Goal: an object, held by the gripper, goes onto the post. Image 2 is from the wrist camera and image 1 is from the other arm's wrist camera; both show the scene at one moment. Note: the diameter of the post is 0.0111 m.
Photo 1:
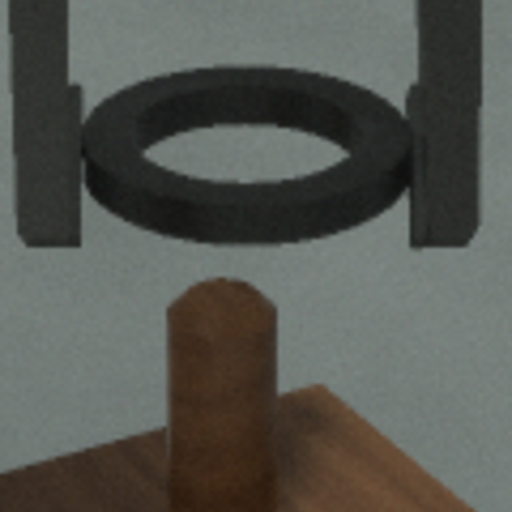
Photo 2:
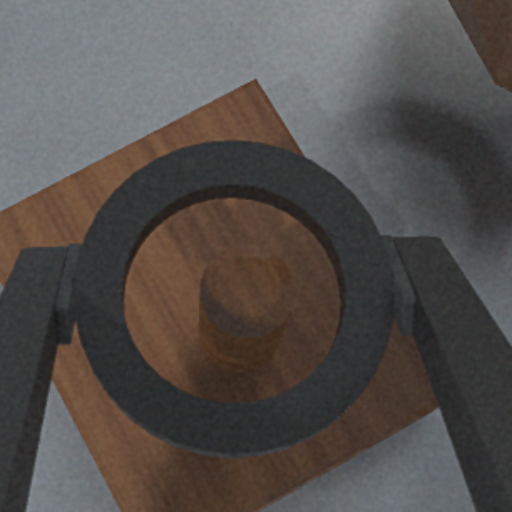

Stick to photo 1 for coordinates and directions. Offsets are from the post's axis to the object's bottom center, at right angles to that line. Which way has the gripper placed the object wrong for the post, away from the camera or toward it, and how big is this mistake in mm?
Away from the camera, 4.5 mm.

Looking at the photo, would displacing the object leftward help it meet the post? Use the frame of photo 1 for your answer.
Yes

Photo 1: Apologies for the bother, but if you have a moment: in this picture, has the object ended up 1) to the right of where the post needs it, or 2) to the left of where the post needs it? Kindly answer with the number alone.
1

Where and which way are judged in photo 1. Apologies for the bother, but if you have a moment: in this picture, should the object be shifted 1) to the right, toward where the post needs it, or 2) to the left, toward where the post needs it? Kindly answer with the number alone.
2
